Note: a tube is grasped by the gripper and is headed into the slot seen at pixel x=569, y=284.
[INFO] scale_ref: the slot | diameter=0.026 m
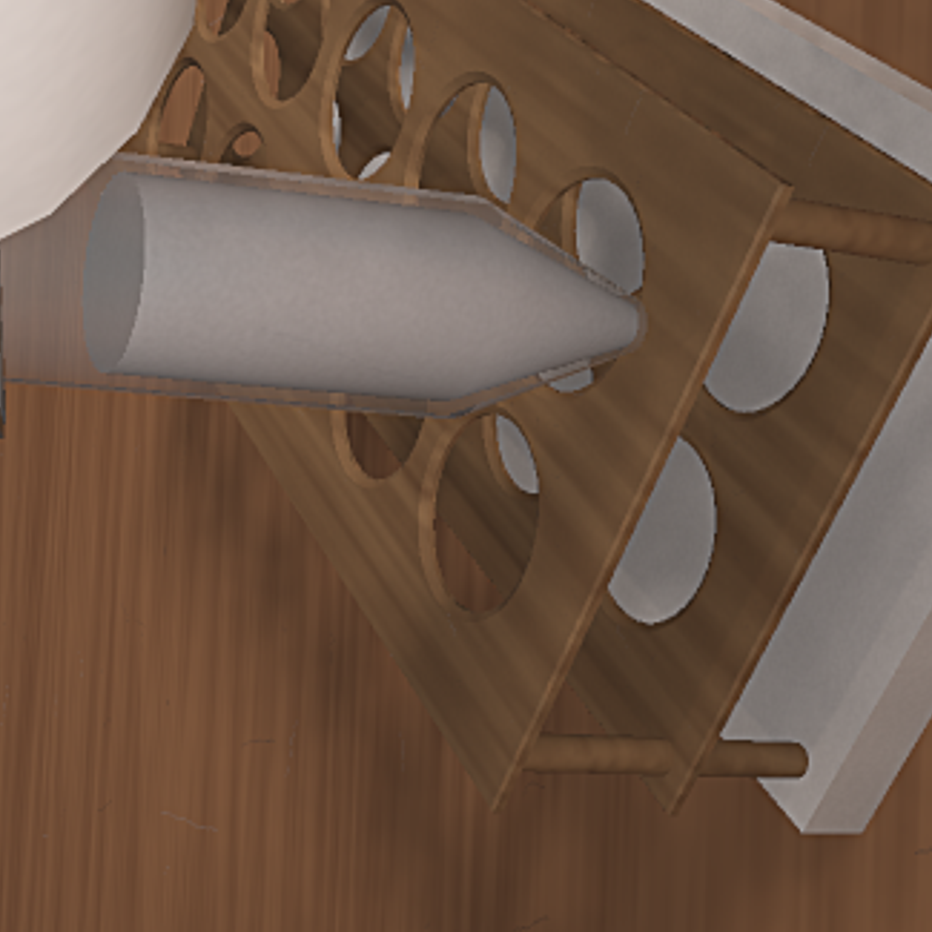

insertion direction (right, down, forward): [0.93, 0.07, 0.35]
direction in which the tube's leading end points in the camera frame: [0.95, 0.06, 0.30]
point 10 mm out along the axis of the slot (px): [499, 274]
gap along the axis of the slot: 5 mm
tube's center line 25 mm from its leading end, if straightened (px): [435, 300]
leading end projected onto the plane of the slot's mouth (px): [666, 330]
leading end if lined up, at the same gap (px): [536, 279]
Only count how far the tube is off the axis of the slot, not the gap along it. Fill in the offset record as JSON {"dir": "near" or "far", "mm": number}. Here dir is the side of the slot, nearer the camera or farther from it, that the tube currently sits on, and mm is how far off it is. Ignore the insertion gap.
{"dir": "near", "mm": 20}
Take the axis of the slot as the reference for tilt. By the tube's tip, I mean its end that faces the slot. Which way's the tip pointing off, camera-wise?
Toward the camera.
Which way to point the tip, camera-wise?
Away from the camera.
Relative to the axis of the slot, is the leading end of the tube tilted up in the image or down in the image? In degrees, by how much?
1° up
